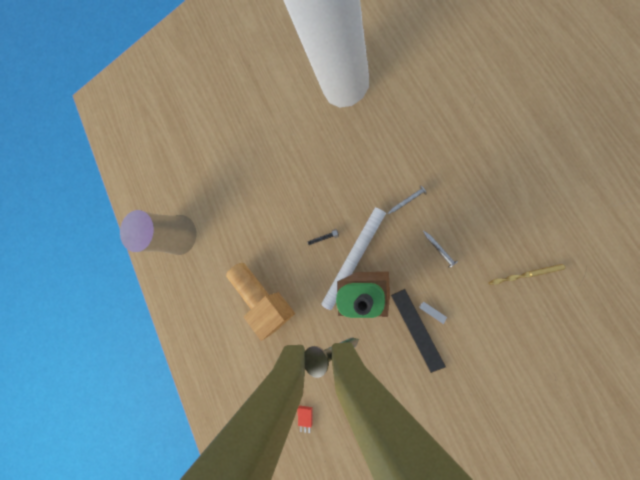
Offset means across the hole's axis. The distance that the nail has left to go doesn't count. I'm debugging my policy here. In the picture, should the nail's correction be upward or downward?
Upward
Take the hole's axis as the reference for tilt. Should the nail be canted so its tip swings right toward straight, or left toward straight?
Left
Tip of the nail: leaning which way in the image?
Right
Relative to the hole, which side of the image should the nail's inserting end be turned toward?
Left
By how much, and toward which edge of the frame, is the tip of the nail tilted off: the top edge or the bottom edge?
3° toward the bottom edge
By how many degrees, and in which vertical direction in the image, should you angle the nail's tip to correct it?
3° up
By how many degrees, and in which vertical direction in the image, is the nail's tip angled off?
3° down
